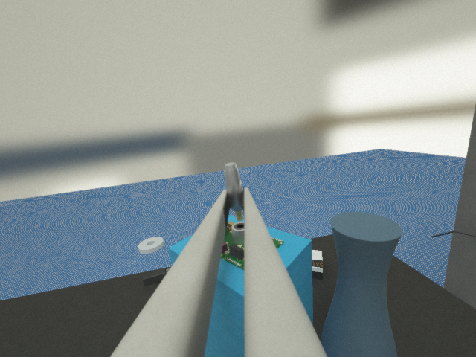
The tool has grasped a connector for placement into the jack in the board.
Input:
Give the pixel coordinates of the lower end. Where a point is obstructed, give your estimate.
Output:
(239, 219)
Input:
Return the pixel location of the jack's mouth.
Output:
(240, 226)
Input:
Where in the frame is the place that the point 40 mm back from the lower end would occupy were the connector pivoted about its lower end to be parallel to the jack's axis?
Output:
(234, 170)
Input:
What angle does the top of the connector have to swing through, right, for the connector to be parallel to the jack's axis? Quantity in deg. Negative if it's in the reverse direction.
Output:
2.9
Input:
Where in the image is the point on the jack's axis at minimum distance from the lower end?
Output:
(239, 219)
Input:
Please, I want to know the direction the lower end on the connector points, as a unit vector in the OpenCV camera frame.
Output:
[0.15, 0.92, 0.35]
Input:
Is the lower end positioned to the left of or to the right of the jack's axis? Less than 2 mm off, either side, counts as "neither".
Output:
neither
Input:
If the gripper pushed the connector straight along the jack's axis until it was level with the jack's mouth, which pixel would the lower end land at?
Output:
(240, 226)
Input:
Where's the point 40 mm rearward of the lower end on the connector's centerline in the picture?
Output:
(231, 172)
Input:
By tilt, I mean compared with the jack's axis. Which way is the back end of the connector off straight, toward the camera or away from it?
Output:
Toward the camera, by 6.2°.
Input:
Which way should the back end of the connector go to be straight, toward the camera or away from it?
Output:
Away from the camera, by 6.2°.
